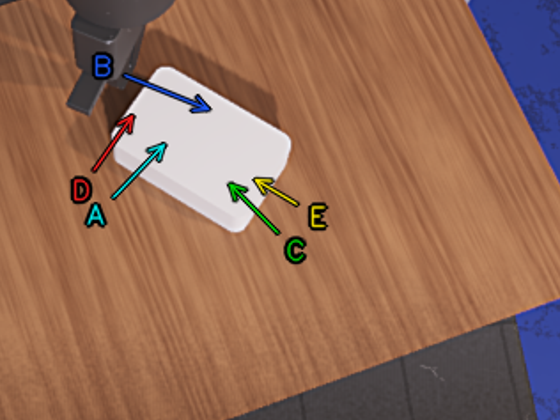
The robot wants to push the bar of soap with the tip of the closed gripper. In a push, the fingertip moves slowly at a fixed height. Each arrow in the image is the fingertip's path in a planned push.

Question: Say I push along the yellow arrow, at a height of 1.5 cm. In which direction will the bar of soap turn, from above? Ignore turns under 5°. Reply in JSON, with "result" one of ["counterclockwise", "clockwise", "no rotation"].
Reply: {"result": "no rotation"}
